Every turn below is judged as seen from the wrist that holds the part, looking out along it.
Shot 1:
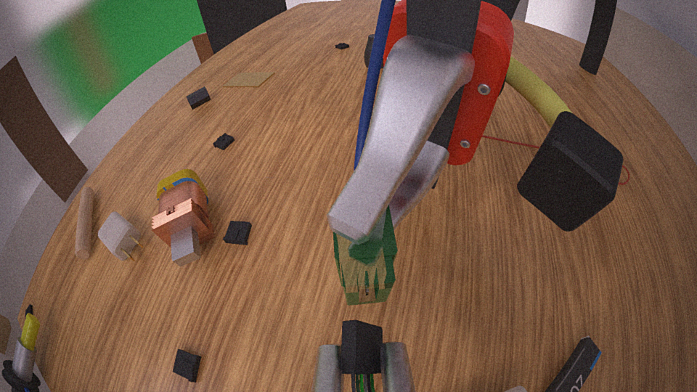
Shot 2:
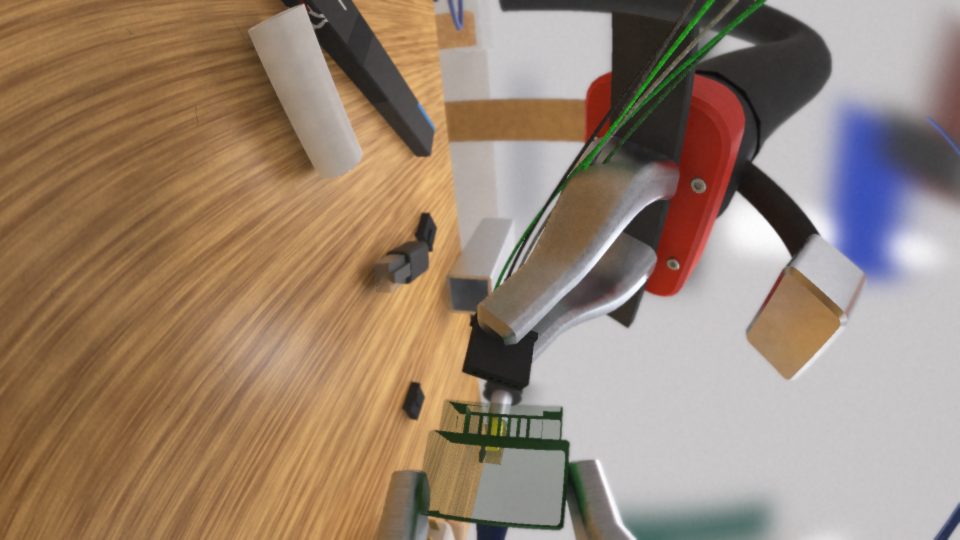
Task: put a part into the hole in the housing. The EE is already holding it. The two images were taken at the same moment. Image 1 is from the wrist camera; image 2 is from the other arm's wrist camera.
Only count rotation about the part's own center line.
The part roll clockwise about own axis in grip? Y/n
No
